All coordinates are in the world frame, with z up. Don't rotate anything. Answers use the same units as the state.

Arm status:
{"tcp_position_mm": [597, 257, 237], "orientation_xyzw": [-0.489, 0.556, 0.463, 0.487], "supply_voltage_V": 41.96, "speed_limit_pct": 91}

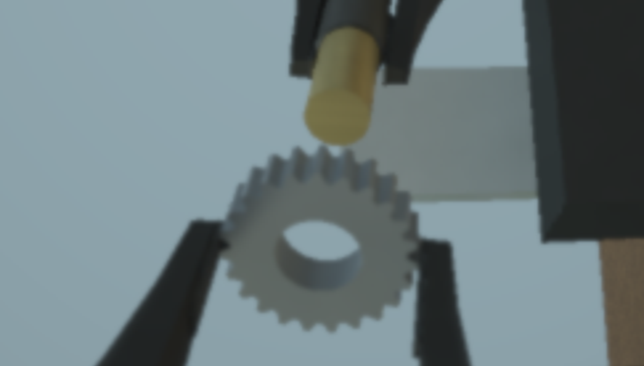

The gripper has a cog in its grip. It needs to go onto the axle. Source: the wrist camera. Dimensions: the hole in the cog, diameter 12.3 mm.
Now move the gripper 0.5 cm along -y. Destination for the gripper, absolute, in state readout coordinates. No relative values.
[597, 252, 237]
